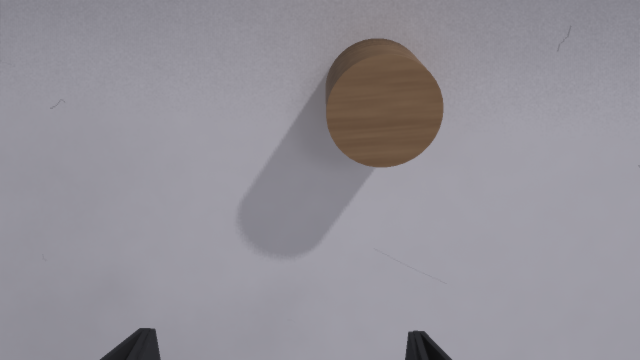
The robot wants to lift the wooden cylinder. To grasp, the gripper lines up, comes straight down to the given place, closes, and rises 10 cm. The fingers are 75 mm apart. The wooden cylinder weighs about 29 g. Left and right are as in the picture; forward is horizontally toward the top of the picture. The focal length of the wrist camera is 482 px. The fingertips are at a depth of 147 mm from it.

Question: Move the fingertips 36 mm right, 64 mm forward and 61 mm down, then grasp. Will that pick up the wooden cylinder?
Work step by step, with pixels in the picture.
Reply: Open fingertips: (284, 89) and (491, 92)
Their height above the table: 32 mm
Way in: clear.
The fingers overlap it by 3 mm from their tips.
Width at the pads: 41 mm
Once gripped, the pads press on it head-on.
Weight: about 29 g
Center of mass: (379, 100), 7 mm horizontally from the middle of where it's gripped
The pads can hold that.
Answer: Yes

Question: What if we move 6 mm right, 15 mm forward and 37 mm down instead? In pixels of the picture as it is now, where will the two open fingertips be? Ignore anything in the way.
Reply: (199, 241) and (408, 243)

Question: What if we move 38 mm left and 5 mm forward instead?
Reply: (30, 334) and (281, 337)

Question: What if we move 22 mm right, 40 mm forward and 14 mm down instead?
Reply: (227, 211) and (482, 214)

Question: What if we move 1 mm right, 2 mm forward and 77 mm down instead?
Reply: (212, 216) and (380, 218)

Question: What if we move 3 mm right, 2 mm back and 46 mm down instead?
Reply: (204, 265) and (395, 268)

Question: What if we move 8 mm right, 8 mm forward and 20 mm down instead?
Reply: (197, 285) and (420, 287)
